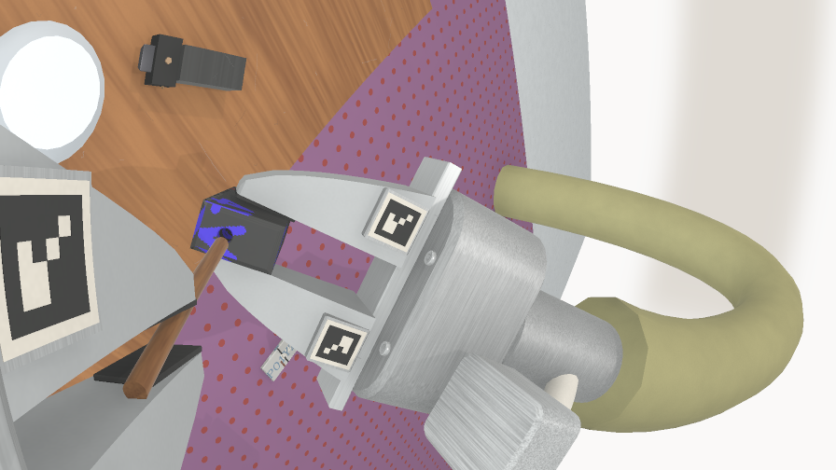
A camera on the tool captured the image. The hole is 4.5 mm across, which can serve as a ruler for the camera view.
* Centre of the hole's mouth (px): x=224, y=236
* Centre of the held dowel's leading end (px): x=221, y=244
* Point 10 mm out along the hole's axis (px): x=217, y=242
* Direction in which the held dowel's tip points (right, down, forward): [-0.19, -0.33, 0.92]
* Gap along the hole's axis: 6.4 mm
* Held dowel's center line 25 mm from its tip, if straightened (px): x=199, y=265
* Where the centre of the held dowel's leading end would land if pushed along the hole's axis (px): x=225, y=239

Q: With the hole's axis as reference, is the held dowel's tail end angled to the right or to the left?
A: Left

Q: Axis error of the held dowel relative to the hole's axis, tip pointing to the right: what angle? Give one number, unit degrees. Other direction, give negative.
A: +2

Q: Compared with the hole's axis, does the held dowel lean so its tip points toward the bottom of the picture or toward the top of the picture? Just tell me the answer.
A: Up

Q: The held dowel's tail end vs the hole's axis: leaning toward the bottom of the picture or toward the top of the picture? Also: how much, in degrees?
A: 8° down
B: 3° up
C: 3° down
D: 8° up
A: A

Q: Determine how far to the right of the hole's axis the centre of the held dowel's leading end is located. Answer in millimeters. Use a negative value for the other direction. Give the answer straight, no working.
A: +0.3

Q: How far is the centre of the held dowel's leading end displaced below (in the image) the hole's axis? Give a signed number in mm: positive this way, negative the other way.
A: +1.1
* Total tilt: 8°
